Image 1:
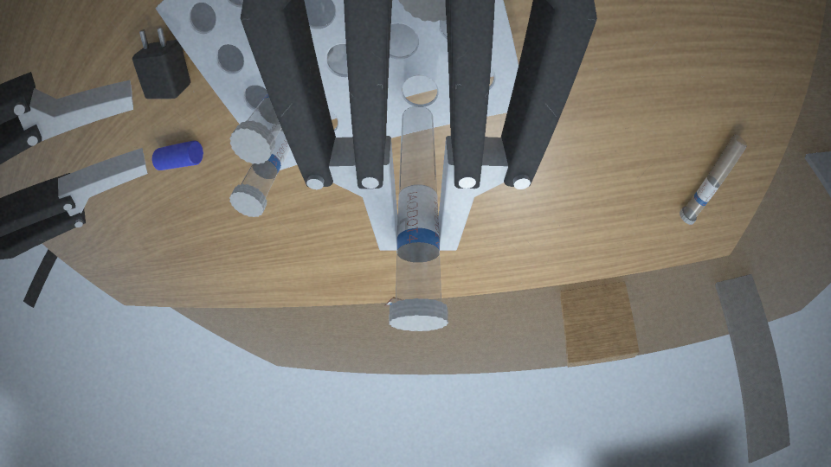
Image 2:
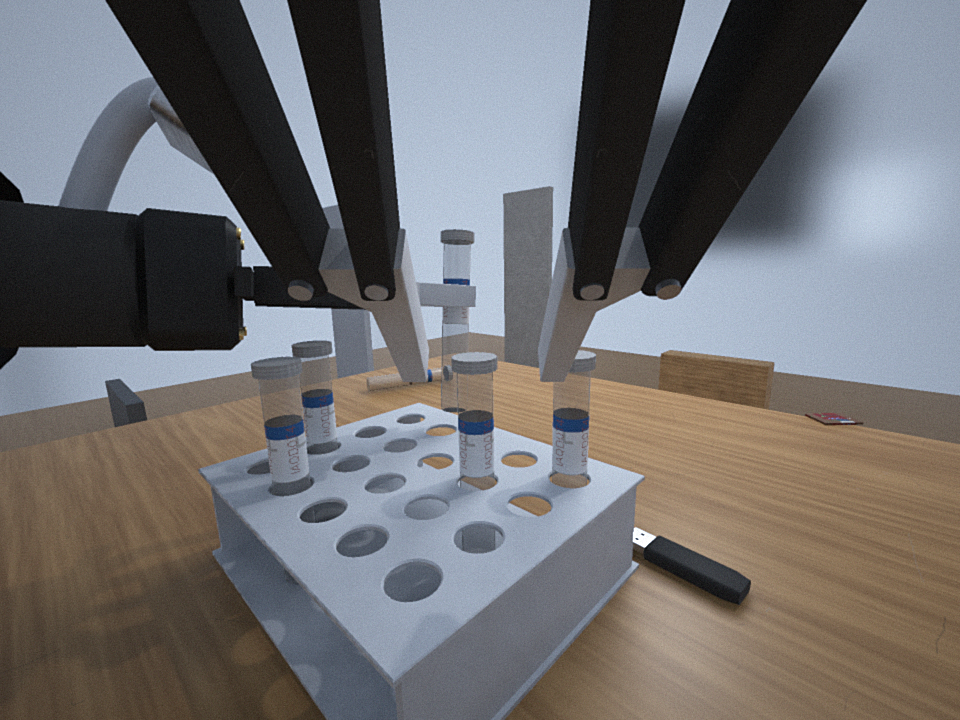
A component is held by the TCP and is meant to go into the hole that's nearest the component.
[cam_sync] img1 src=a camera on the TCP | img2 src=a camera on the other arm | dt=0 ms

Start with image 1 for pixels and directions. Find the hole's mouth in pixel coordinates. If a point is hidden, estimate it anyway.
(419, 91)
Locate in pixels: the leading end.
(417, 116)
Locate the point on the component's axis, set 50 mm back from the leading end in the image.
(418, 197)
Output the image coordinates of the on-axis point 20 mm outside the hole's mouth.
(416, 112)
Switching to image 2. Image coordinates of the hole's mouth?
(440, 429)
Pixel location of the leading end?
(453, 409)
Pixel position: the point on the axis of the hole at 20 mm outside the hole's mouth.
(439, 396)
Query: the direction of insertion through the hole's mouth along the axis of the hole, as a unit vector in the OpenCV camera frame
[0.02, 0.98, 0.22]
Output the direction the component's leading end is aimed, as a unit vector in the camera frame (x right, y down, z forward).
[-0.03, 0.99, 0.10]
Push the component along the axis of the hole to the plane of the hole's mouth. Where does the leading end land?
(454, 427)
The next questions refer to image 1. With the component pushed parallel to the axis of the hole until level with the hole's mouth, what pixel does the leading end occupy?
(419, 105)
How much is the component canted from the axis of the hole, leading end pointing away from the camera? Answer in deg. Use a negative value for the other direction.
-5
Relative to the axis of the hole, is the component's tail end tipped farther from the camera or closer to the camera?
farther
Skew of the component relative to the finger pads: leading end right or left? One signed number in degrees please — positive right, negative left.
0
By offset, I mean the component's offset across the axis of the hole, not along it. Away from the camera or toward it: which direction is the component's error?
Away from the camera.
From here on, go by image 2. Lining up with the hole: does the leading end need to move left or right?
left
